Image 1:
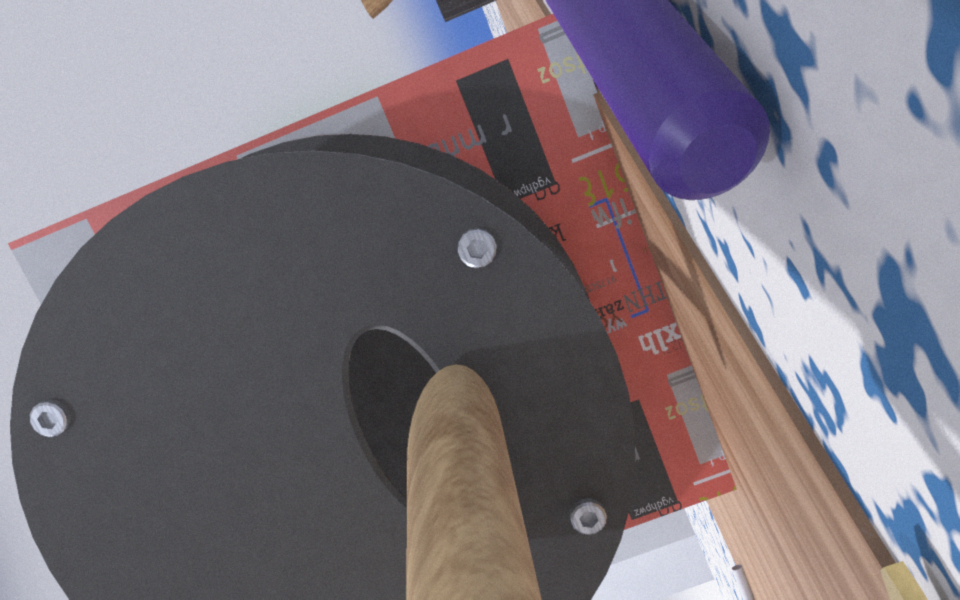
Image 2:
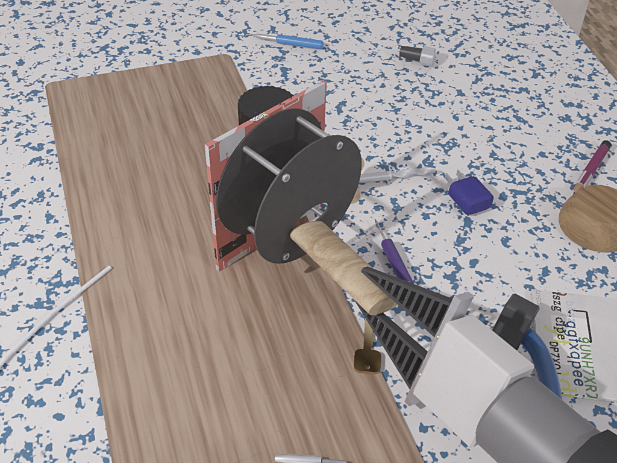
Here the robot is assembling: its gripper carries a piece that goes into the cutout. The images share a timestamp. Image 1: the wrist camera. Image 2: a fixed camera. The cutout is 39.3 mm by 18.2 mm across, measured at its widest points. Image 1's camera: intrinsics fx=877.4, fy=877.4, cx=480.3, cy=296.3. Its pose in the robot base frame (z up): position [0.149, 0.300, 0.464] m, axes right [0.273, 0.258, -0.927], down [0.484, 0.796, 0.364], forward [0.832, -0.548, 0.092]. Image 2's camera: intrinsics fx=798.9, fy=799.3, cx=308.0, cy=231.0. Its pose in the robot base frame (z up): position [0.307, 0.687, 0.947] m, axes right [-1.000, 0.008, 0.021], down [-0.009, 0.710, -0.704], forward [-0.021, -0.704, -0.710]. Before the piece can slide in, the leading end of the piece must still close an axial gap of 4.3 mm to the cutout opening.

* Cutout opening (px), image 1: [410, 426]
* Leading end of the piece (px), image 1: [456, 464]
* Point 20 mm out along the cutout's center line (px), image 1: [400, 474]
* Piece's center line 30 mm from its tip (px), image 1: [466, 562]
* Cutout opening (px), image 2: [311, 217]
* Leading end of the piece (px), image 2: [307, 230]
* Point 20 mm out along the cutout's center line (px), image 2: [329, 230]
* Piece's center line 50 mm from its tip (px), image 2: [348, 268]
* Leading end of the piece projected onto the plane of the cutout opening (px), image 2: [303, 227]
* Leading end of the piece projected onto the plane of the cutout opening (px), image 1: [457, 454]

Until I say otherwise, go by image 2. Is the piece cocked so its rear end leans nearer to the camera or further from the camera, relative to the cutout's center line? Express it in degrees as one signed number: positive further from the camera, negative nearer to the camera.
-1

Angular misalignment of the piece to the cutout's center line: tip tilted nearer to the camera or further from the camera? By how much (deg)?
Further, 1 deg

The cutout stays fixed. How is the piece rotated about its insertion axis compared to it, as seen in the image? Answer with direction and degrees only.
clockwise 22 degrees

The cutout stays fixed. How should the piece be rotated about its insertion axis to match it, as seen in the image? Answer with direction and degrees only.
counterclockwise 22 degrees

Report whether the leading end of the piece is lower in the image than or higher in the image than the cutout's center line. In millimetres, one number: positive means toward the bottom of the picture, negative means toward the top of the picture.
10.2

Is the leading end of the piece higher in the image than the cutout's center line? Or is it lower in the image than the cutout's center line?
Lower

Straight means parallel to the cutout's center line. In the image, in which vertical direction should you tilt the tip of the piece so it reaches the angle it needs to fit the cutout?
Down

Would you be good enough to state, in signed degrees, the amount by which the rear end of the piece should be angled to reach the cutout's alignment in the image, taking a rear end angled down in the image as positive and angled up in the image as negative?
-6°

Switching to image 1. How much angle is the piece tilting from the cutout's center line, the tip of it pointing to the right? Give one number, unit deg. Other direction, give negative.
-5
